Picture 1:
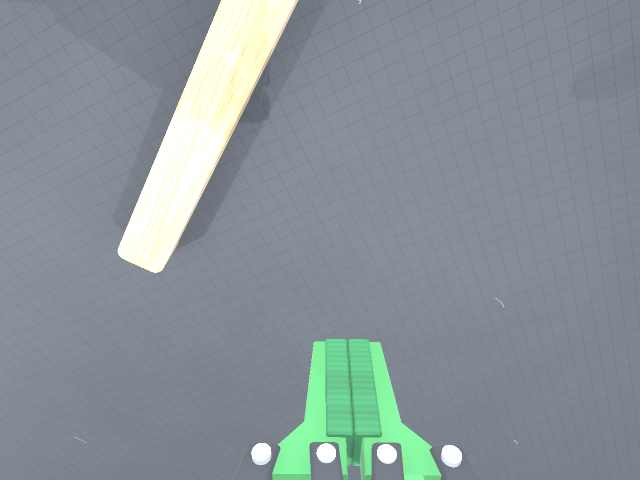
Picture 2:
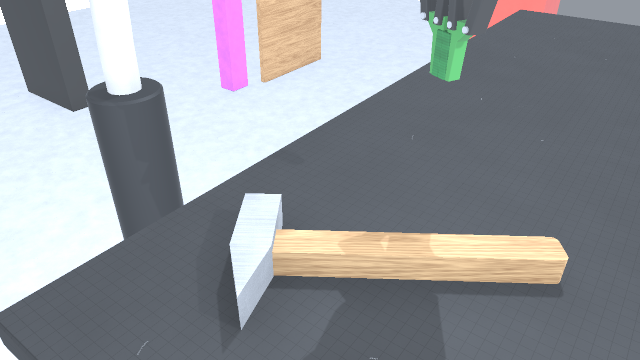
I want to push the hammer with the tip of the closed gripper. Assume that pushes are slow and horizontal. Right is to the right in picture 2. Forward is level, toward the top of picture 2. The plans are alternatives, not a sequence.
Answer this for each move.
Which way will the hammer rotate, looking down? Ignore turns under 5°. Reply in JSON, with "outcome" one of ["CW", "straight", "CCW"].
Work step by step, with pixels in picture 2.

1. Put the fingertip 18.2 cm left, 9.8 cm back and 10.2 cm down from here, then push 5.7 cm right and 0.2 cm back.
Center of mass: [272, 245]
Path: [187, 269] to [270, 271]
Looking along the push, its line passes 2.8 cm right of the center of mass.
Pushing on the right turns it counterclockwise.
Answer: {"outcome": "CCW"}

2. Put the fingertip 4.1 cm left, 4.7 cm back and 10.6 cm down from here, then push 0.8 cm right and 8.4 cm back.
Center of mass: [272, 245]
Path: [385, 228] to [413, 310]
Looking along the push, its line passes 8.7 cm left of the center of mass.
Pushing on the left turns it clockwise.
Answer: {"outcome": "CW"}

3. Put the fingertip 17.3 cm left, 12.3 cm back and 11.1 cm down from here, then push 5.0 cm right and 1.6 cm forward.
Center of mass: [272, 245]
Path: [194, 307] to [274, 289]
Looking along the push, its line passes 3.5 cm right of the center of mass.
Pushing on the right turns it counterclockwise.
Answer: {"outcome": "CCW"}
